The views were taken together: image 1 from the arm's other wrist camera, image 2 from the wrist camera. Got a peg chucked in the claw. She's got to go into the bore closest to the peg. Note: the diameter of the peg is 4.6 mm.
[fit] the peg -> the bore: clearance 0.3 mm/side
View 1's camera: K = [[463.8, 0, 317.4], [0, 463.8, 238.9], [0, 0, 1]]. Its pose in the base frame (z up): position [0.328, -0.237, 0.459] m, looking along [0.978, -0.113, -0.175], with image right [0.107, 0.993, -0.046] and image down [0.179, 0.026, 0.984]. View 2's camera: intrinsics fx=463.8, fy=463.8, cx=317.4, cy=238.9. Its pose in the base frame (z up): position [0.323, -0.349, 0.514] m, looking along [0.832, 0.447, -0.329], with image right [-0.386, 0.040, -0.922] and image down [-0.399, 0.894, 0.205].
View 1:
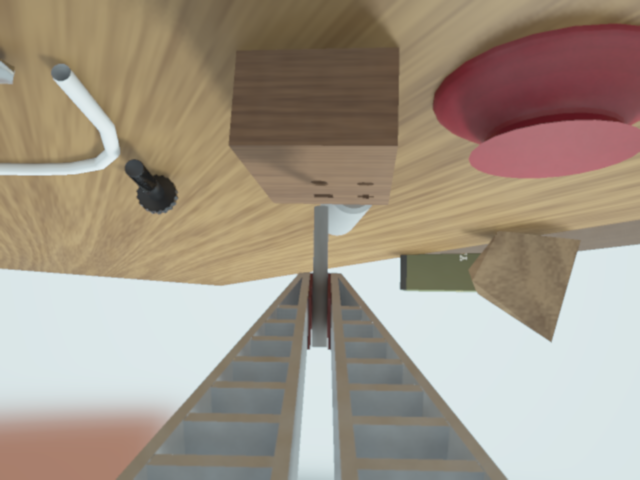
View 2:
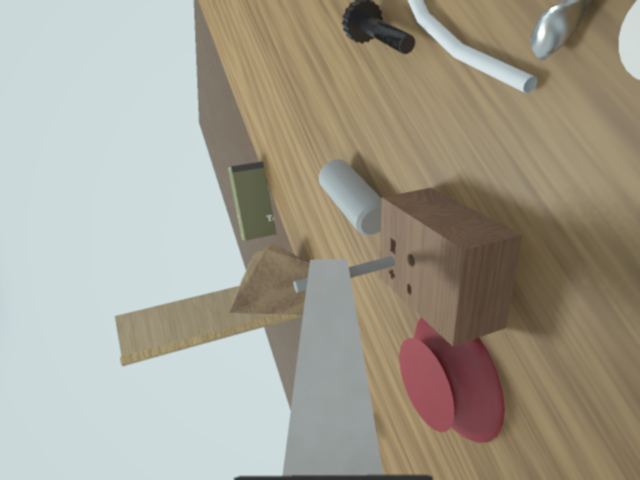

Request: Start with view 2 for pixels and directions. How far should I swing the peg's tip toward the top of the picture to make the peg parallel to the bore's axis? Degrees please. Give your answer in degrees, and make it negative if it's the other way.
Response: -0.6
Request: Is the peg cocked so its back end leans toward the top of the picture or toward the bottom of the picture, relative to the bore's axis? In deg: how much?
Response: 0.6° down
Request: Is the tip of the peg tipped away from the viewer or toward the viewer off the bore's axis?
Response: toward
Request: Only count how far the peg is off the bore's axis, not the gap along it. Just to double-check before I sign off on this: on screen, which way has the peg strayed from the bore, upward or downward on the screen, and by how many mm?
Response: Upward, 2 mm
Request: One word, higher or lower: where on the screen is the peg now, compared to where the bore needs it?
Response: higher
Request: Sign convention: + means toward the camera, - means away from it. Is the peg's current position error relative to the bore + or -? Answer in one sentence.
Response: The error is -.
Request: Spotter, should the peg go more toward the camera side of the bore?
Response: Yes
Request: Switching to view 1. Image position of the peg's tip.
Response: [321, 207]
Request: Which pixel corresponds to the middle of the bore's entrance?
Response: [318, 183]
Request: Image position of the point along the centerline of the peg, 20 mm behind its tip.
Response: [320, 270]
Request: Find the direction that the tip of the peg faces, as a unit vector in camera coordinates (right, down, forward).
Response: [0.02, -0.99, 0.16]
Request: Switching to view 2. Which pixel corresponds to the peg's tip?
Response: [392, 261]
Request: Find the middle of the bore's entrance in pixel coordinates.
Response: [410, 260]
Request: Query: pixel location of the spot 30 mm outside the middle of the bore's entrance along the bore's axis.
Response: [345, 277]
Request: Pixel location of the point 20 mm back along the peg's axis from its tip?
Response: [348, 272]
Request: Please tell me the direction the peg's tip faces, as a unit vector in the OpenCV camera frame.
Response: [0.93, -0.22, 0.30]
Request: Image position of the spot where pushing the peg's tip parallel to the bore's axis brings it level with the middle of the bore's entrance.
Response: [405, 257]
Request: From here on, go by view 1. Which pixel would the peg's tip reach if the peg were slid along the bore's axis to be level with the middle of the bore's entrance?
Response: [322, 187]
